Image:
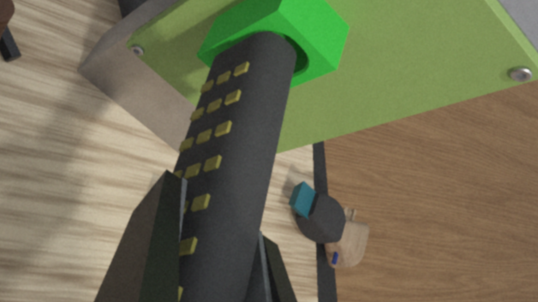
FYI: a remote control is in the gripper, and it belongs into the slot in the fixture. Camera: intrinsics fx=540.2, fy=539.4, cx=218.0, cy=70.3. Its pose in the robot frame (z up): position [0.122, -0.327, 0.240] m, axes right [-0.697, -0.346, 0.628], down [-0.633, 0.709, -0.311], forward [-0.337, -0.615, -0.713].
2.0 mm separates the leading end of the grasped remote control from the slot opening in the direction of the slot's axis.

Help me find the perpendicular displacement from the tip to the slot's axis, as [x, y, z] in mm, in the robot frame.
[-3.7, 0.0, 0.0]

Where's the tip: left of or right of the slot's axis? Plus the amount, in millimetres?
3.2 mm left

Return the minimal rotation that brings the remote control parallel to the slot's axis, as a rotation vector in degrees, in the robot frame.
[-6, 0, -3]

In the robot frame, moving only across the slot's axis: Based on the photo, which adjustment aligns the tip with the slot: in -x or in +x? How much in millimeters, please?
3.7 mm -x

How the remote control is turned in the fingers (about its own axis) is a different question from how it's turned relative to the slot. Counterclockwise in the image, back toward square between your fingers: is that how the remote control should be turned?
Yes

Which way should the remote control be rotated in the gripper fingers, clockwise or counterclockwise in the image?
Counterclockwise

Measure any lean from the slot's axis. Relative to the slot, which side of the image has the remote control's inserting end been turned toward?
Left

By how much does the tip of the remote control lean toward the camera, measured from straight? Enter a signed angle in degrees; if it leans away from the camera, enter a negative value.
-4°

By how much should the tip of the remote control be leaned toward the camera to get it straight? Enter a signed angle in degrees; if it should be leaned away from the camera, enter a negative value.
4°

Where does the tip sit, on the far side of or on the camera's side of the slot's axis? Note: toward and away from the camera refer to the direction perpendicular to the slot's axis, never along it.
camera's side

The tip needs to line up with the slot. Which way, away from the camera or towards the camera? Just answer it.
away

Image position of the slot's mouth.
(262, 62)

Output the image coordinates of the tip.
(253, 59)

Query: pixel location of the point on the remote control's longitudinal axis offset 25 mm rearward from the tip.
(237, 113)

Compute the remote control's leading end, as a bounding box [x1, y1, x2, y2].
[214, 32, 294, 84]

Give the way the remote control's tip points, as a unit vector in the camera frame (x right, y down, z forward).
[0.24, -0.70, 0.67]

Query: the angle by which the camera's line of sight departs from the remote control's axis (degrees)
46

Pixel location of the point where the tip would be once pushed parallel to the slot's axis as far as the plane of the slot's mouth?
(255, 55)
